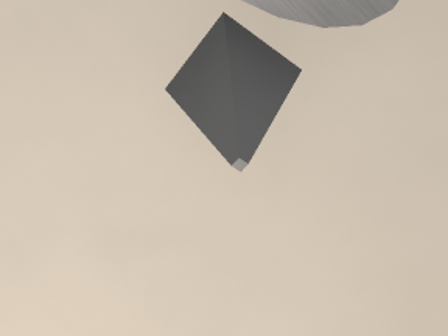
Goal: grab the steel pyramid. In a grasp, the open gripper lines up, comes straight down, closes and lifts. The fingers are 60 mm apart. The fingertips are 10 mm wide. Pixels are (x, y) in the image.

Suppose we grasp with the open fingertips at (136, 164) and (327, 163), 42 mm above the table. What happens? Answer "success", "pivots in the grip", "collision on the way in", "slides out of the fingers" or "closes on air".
slides out of the fingers
